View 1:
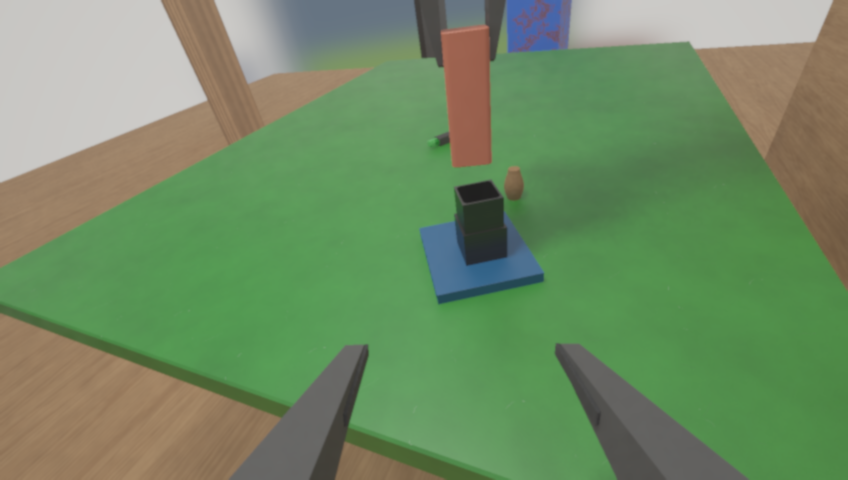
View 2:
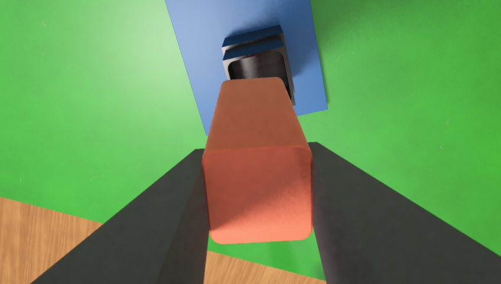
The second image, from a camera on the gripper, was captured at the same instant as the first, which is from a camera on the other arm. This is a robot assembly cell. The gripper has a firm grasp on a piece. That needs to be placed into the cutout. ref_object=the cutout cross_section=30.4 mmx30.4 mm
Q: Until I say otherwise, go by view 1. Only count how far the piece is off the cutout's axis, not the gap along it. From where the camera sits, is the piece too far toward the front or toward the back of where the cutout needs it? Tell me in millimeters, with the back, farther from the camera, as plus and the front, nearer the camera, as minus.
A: -3.6 mm
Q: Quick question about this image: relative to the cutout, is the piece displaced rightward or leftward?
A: It's displaced leftward.
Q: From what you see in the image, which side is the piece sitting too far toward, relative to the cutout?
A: The left
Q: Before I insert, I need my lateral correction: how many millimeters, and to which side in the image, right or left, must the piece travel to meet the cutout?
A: 3.6 mm, right
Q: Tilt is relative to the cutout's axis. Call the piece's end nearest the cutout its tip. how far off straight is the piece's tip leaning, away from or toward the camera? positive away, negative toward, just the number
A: -3°
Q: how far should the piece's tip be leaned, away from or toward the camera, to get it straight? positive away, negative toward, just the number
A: +3°
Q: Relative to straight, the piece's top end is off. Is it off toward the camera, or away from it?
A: away
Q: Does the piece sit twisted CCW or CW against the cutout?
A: It sits twisted 10° CW.
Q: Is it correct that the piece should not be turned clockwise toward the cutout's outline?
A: Yes
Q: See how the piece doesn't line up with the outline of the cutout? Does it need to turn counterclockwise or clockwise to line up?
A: counterclockwise
